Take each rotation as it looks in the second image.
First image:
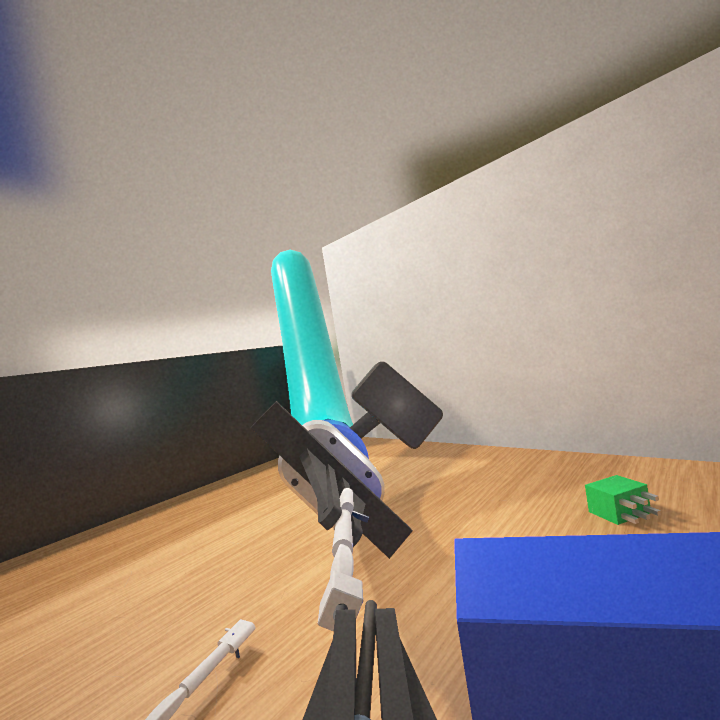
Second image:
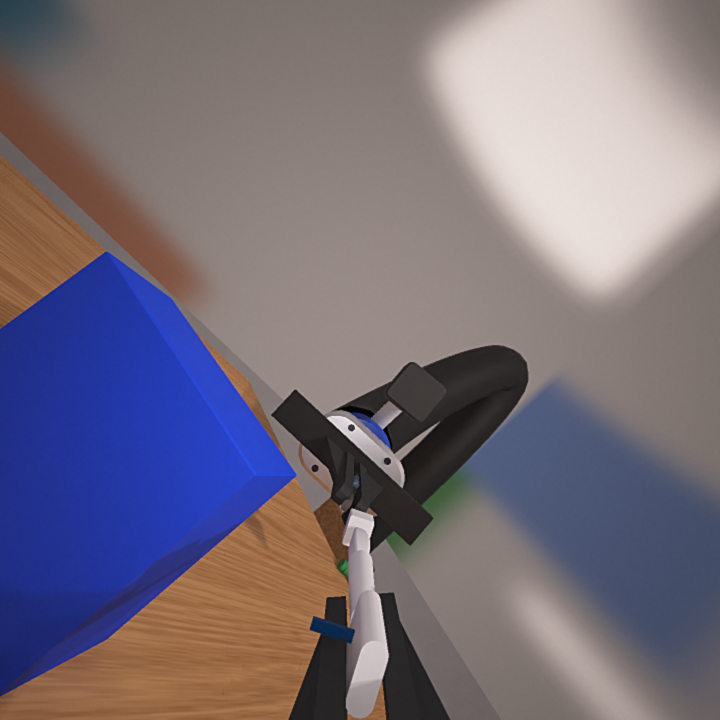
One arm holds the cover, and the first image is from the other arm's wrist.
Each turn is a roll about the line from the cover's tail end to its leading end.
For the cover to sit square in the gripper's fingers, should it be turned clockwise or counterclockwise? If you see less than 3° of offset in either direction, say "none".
counterclockwise
